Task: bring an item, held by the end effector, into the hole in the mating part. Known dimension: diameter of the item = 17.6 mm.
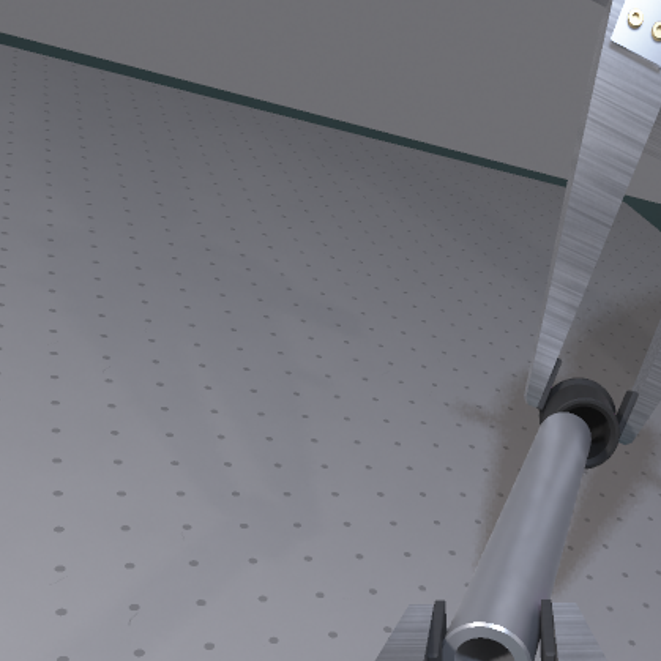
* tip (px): (564, 438)
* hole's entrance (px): (583, 434)
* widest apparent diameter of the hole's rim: 56 px
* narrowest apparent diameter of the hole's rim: 53 px
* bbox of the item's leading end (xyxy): [537, 412, 591, 463]
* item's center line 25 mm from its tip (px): (554, 466)
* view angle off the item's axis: 21°
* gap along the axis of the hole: 3 mm
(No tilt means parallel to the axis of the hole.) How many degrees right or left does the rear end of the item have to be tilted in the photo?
11° right.
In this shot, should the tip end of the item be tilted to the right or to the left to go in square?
It should be tilted to the left.
